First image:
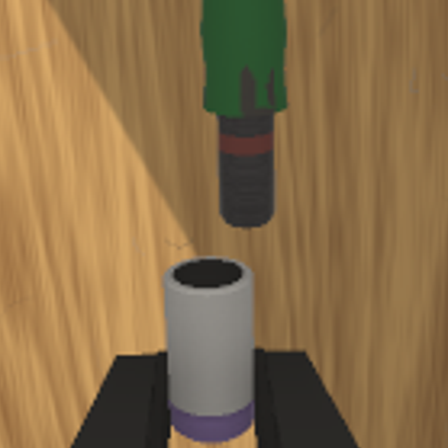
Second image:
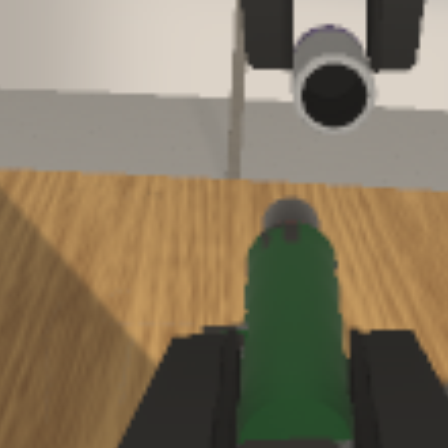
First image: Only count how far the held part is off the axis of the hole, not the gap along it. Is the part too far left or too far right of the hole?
right

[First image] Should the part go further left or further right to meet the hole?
left

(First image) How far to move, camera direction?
19.1 mm toward the camera.
